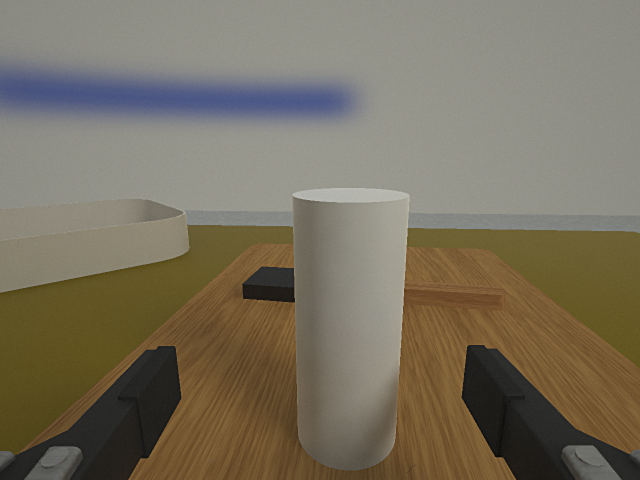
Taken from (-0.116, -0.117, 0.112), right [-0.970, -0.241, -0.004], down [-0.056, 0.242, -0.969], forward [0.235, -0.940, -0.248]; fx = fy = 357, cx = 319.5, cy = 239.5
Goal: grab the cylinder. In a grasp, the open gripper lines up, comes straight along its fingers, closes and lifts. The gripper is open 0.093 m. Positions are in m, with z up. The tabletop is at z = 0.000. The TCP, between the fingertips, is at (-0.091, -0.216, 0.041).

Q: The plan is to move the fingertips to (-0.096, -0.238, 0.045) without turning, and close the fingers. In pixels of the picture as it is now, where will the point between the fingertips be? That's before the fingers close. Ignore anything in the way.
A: (345, 331)

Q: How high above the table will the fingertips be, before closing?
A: 0.045 m

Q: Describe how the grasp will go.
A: It's held firmly, and lifts cleanly.

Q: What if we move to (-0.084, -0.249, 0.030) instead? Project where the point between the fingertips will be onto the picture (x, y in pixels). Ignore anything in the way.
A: (323, 345)

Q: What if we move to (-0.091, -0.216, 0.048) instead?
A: (321, 353)

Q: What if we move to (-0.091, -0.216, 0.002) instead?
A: (321, 468)
